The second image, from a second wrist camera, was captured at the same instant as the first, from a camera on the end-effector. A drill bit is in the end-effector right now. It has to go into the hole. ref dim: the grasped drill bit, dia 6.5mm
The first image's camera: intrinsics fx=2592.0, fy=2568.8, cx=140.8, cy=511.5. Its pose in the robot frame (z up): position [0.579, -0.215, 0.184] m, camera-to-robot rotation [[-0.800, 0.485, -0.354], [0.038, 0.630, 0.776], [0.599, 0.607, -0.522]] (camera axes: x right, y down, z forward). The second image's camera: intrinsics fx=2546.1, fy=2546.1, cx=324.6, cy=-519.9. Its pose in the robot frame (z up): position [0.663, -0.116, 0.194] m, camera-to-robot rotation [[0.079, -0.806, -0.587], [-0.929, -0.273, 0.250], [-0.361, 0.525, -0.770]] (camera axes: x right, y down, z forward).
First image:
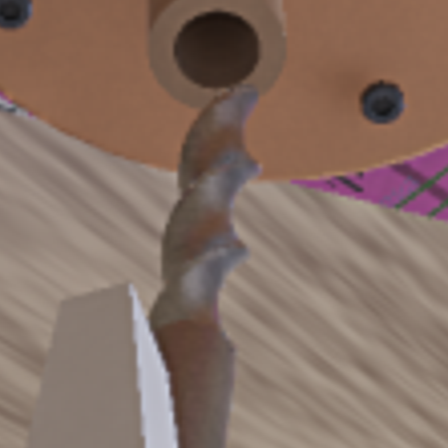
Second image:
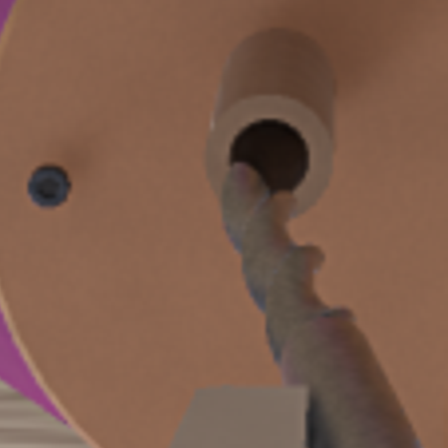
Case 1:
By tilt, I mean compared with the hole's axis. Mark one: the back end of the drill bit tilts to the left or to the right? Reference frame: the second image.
right
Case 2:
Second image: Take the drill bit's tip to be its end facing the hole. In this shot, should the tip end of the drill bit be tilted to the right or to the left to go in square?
It should be tilted to the right.
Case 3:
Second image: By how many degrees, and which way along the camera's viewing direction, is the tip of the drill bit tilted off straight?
4° away from the camera
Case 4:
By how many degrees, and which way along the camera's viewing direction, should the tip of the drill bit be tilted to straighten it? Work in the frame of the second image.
4° toward the camera
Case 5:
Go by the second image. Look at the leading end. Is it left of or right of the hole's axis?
left
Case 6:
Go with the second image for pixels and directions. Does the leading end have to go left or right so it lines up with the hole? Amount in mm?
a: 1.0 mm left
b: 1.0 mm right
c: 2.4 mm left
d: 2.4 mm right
b
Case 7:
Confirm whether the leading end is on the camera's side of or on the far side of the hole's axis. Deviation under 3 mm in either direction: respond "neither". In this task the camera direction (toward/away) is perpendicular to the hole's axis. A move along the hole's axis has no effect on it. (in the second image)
neither
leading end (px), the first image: (228, 113)
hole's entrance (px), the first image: (217, 50)
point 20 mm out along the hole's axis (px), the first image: (223, 166)
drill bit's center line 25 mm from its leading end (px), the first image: (208, 234)
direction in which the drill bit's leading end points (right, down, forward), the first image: [0.09, -0.49, 0.87]
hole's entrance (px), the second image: (268, 159)
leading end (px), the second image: (252, 195)
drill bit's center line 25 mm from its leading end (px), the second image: (287, 275)
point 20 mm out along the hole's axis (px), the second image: (260, 226)
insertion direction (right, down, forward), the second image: [0.01, -0.01, 1.00]
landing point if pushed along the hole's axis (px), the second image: (256, 163)
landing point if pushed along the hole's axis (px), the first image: (225, 59)
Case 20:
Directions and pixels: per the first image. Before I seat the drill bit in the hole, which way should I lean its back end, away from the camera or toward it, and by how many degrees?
Away from the camera, by 8 degrees.
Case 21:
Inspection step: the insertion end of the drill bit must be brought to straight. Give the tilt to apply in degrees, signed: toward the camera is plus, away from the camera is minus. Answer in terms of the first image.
8°
